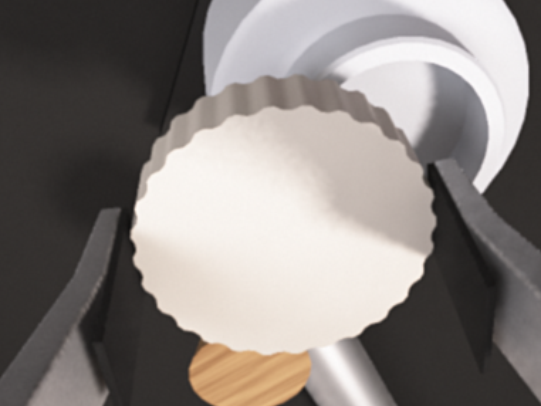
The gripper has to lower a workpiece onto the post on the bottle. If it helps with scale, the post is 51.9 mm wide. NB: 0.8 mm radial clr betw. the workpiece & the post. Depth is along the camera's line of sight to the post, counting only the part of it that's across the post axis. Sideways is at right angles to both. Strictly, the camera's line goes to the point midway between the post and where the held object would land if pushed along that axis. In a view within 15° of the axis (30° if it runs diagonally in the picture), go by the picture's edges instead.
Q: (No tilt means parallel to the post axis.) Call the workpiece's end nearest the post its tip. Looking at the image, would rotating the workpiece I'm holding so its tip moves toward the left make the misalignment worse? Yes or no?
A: No

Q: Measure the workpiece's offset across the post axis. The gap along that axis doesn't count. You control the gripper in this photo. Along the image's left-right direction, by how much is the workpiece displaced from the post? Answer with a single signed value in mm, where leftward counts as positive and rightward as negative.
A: +27 mm

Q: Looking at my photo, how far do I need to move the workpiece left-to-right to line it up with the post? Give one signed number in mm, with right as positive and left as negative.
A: +27 mm

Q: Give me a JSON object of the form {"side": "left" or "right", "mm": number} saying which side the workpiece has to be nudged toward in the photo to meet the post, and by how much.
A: {"side": "right", "mm": 27}
